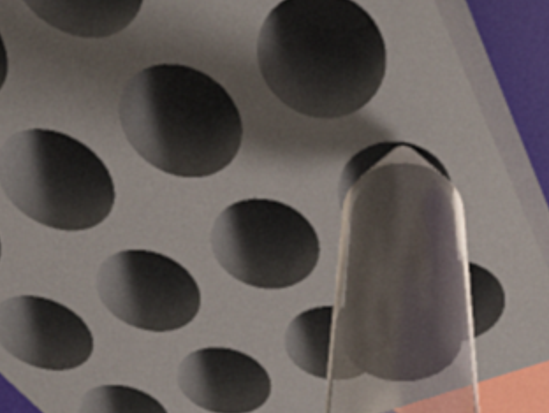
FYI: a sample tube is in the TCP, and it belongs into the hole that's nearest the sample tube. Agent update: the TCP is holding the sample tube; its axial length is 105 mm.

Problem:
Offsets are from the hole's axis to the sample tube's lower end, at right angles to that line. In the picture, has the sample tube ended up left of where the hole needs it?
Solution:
No

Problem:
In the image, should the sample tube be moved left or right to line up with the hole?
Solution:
Left

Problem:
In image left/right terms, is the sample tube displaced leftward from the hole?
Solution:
No

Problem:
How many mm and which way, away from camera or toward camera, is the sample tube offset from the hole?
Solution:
11.4 mm toward the camera.

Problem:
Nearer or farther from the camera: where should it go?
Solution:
farther
